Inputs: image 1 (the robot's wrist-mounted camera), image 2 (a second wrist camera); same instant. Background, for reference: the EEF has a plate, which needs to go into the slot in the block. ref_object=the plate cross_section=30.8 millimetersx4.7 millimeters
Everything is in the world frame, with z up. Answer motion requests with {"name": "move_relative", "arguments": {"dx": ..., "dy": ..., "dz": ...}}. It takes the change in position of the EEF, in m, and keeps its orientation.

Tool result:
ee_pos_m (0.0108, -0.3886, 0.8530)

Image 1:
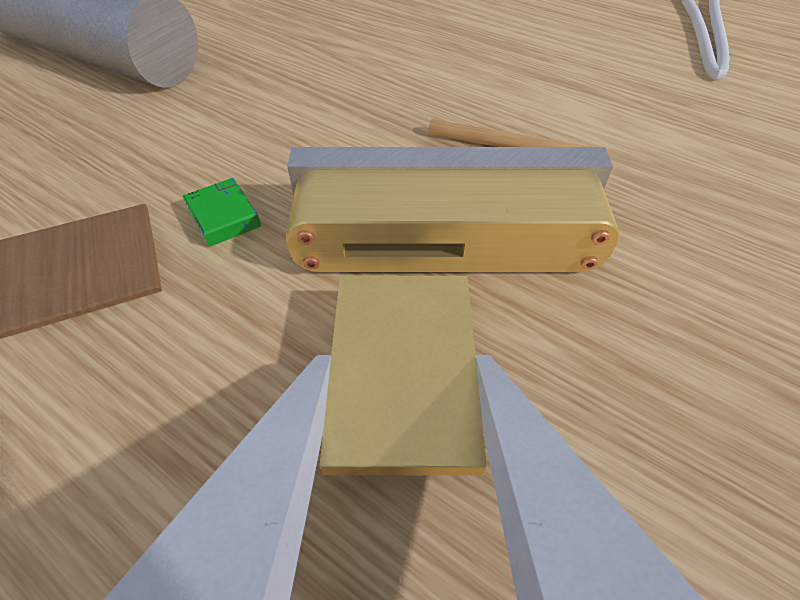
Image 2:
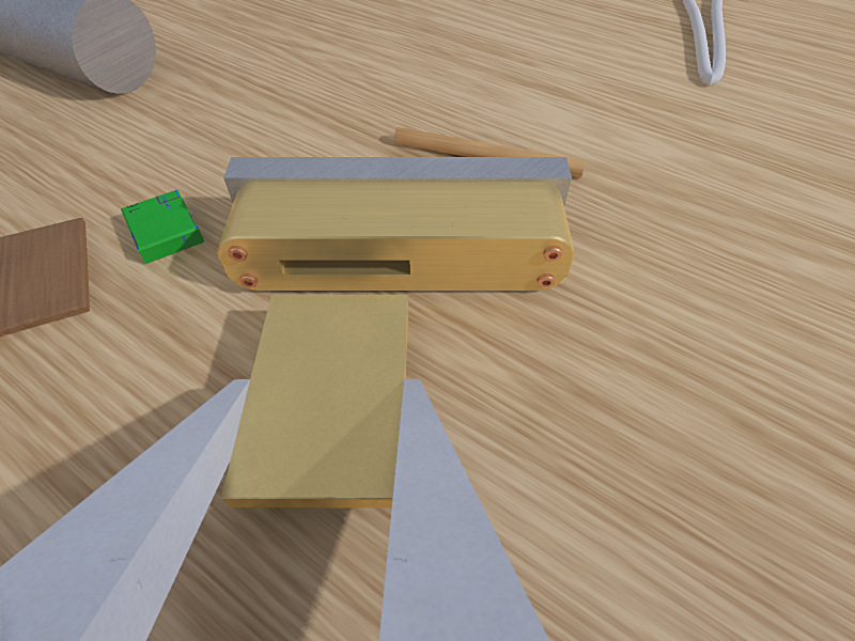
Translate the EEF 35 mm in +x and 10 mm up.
{"name": "move_relative", "arguments": {"dx": 0.0350, "dy": 0.0000, "dz": 0.0100}}
